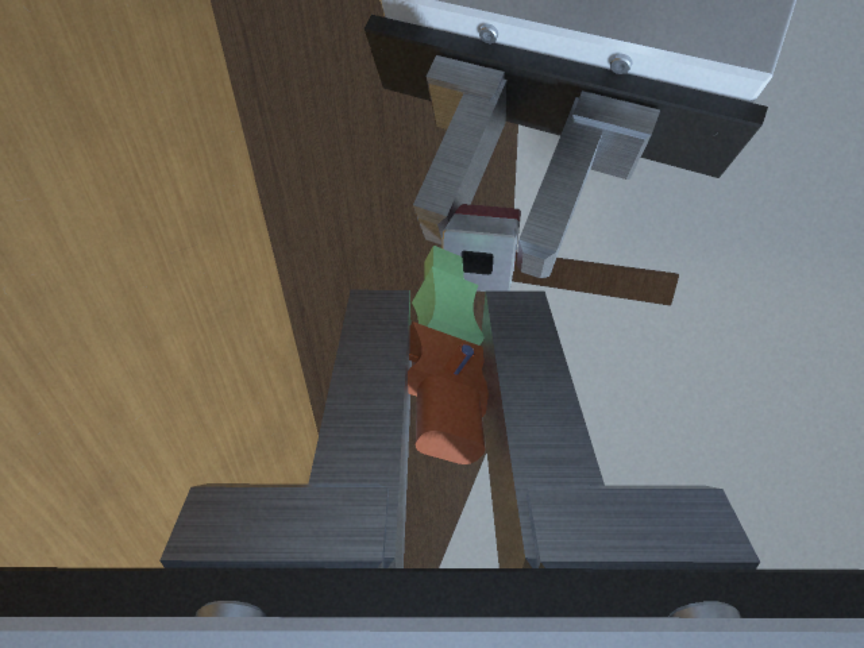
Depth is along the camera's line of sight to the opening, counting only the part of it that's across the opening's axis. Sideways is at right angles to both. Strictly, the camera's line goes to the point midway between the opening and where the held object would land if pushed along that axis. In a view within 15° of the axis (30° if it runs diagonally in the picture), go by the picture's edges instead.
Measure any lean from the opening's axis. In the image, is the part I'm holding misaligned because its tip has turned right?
No

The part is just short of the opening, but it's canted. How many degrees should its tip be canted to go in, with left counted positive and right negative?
-15°

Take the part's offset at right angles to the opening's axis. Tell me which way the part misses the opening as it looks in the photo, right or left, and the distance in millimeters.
Left, 6.9 millimeters

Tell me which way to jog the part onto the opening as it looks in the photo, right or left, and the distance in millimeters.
Right, 6.9 millimeters

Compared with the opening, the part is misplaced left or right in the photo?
Left

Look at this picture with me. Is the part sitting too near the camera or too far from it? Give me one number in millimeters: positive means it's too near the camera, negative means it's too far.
+2.9 mm

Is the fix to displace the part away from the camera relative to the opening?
Yes

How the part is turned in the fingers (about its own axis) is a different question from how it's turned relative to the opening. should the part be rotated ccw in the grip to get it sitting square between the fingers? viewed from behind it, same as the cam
yes

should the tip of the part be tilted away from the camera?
yes

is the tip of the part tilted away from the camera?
no

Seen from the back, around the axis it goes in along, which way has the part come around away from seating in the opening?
Clockwise
